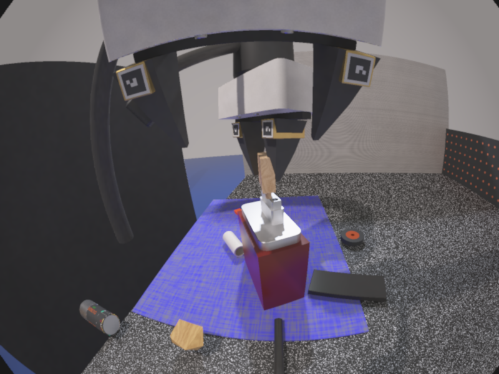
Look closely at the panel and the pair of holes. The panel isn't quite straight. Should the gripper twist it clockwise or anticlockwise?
anticlockwise
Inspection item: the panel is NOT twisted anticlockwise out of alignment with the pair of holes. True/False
True
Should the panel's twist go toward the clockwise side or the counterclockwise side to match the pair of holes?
counterclockwise
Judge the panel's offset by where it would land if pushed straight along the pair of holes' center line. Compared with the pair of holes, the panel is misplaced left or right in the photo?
Left
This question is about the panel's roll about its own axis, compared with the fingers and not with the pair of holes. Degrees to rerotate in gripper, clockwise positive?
-29°
